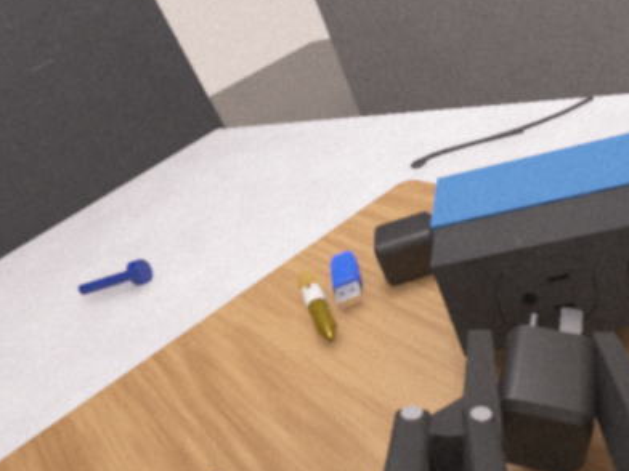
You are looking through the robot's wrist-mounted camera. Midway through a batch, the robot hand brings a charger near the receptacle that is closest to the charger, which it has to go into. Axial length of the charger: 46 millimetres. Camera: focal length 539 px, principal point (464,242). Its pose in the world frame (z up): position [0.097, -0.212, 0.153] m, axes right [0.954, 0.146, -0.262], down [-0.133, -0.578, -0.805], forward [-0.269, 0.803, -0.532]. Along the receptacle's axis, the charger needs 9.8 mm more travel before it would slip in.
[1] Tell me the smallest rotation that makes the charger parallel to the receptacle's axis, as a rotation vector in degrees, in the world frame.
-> [0, 0, 12]
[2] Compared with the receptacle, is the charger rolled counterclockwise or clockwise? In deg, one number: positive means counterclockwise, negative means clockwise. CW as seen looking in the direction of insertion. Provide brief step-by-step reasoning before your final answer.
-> Across its tip, its midline runs from (528,317) to (578,325)
Matched to the receptacle, that would run from (528,322) to (578,320)
So it's rolled about 17° clockwise
Final answer: -17
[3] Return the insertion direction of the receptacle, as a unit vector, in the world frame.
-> [-0.13, 0.99, 0.00]
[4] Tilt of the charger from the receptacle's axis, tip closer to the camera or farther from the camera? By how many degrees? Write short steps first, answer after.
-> Tip at (553,321)
30 mm back along its center line: (544,395)
If it were straight, that would be at (566,394)
The difference has a component of 0.5 px farther from the camera
At about 2.4 px/mm, that's 0.5 / 2.4 = 0.2 mm
Its rear end leans asin(0.2 / 30) = 0° that way
Final answer: 0 degrees
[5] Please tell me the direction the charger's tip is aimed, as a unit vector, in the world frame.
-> [0.07, 1.00, 0.00]
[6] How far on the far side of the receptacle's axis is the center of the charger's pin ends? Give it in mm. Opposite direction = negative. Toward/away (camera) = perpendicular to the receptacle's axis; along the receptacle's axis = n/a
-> 3.0
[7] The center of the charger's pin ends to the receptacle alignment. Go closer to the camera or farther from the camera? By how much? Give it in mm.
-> 3.0 mm closer
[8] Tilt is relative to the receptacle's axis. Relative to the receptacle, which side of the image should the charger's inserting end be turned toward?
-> Left
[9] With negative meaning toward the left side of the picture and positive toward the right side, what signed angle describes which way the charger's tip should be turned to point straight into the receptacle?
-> -12°
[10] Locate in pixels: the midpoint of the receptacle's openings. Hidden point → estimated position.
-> (546,295)
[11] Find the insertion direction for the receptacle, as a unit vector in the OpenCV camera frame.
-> [0.02, -0.56, 0.83]
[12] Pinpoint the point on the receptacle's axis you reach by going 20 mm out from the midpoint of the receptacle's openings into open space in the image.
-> (553,337)
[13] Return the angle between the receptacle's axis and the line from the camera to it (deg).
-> 40
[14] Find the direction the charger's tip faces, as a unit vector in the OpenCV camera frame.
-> [0.21, -0.58, 0.78]
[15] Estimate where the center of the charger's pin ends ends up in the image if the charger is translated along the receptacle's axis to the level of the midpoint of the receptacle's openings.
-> (549,301)
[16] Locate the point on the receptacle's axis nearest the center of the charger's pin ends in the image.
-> (549,314)
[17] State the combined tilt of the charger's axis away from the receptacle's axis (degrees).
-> 12
